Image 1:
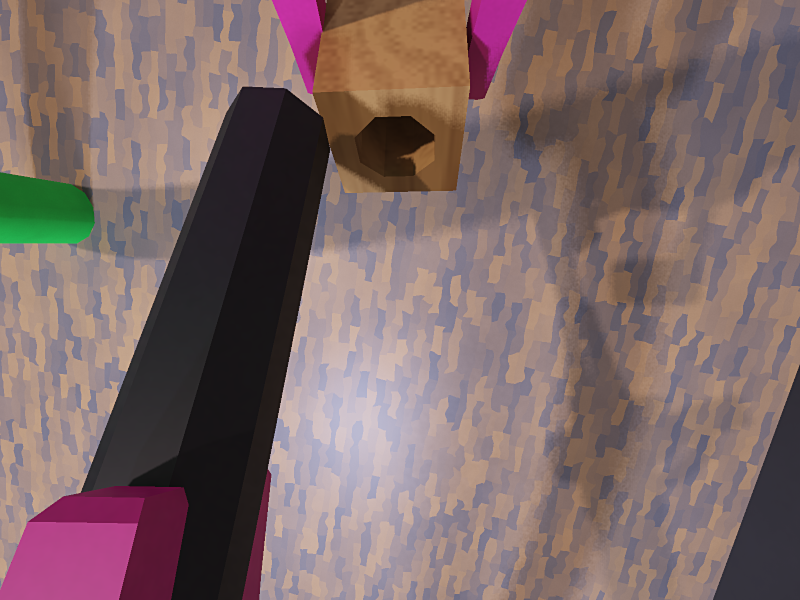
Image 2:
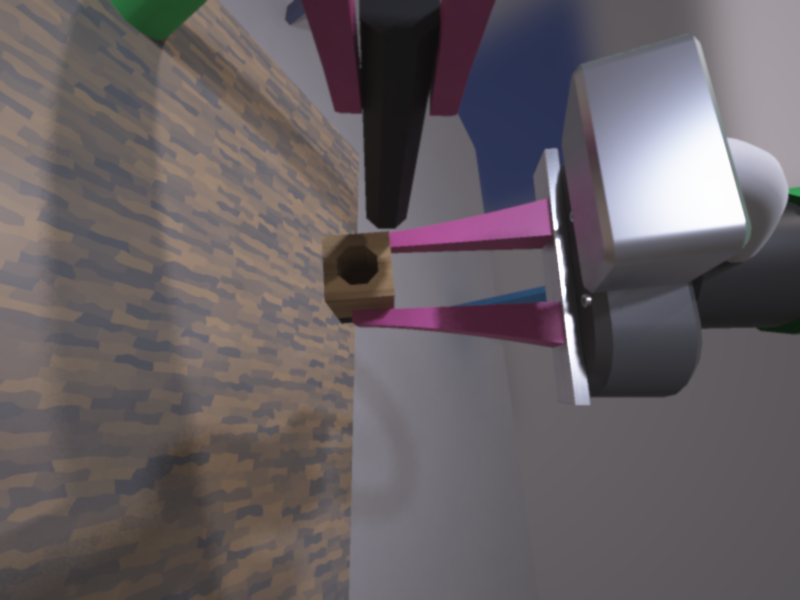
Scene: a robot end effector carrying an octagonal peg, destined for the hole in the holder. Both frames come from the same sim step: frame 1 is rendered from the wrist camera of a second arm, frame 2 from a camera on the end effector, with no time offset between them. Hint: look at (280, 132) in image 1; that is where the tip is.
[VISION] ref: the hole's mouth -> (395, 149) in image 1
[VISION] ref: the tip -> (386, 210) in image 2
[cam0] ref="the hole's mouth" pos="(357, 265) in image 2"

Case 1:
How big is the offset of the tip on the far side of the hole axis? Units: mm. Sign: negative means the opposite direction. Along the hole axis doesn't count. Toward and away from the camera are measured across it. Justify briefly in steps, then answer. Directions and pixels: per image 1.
Image 1: tip at (280, 132), hole at (395, 149)
Image 2: tip at (386, 210), hole at (357, 265)
Let g be the gap along the axis, d the offset away from image 1's camera, and s the offset to the right in image 1
s ≈ -21.4 mm
In image 1 it looks -1.9 mm out along the axis: 0.72 g + 0.69 d + 0.13 s = -1.9
In image 2 it looks 16.3 mm across the axis (right is positive): -0.89 d - 0.46 s = 16.3
Solving: g = 8.2 mm, d = -7.3 mm
Answer: -7.3
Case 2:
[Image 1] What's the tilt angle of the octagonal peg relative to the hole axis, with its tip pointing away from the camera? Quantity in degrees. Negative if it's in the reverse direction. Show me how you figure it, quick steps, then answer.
If it were straight, the octagonal peg would be seen about 47° from end-on
It's seen about 45° from end-on
Its rear end leans 47 - 45 = 2° nearer to the camera, so its tip points further from the camera
Answer: 2
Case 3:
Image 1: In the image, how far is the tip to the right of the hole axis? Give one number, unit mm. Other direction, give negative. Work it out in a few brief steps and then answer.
Tip at (280, 132), hole at (395, 149)
Gap along the axis ≈ 8.3 mm
Pushed straight in, it lands at (287, 96)
Its miss has a component of 113.0 px to the left
Scale that way ≈ 5.29 px/mm
Offset = 113.0 / 5.29 = 21.4 mm
Answer: -21.4
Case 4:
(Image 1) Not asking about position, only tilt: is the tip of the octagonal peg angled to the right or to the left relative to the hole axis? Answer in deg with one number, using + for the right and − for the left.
3
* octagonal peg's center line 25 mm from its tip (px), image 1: (244, 259)
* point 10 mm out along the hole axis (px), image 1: (394, 188)
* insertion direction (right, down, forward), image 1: [0.02, -0.93, 0.36]
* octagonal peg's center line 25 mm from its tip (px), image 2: (389, 169)
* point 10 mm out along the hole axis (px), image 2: (355, 255)
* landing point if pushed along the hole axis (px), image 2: (386, 220)
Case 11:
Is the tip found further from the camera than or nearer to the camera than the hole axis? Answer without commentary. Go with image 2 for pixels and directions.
further
